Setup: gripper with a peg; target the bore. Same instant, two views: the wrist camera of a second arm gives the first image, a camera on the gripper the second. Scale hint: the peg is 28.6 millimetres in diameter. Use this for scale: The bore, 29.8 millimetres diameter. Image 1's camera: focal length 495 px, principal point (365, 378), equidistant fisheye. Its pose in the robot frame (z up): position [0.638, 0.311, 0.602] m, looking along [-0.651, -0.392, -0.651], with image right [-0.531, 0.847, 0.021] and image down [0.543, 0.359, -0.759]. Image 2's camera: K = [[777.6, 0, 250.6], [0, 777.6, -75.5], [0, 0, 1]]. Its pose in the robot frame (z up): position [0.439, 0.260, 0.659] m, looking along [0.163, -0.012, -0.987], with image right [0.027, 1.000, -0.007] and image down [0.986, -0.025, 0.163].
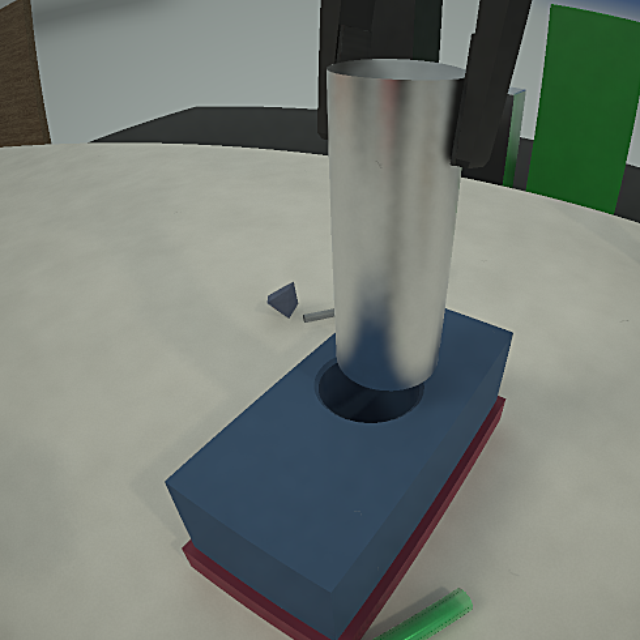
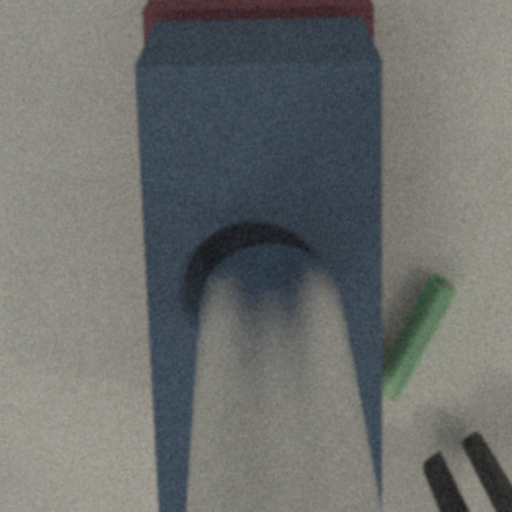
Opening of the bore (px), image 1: (369, 383)
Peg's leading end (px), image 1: (387, 354)
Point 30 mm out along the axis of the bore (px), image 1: (372, 295)
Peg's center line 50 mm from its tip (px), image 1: (394, 186)
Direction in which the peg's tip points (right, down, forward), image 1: [-0.01, 0.71, 0.70]
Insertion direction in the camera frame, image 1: [-0.02, 0.76, 0.65]
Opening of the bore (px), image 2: (253, 289)
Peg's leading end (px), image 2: (270, 305)
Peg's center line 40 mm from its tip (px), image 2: (282, 492)
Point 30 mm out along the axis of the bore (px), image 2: (252, 394)
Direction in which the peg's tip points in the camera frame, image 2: [-0.02, -0.23, 0.97]
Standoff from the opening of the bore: 10.3 mm
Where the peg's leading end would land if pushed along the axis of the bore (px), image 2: (269, 274)
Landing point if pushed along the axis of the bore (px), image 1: (385, 382)
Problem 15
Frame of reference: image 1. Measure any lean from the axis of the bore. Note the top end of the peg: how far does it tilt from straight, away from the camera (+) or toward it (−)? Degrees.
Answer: -4°
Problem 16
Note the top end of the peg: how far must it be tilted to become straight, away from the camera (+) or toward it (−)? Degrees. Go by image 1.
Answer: 4°
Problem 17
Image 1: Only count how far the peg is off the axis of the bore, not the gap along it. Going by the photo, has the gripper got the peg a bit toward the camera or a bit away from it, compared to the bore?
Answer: A bit away from the camera, 1.1 mm.
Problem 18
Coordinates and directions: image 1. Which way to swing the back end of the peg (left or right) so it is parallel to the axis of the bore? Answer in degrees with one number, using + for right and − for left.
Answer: 1
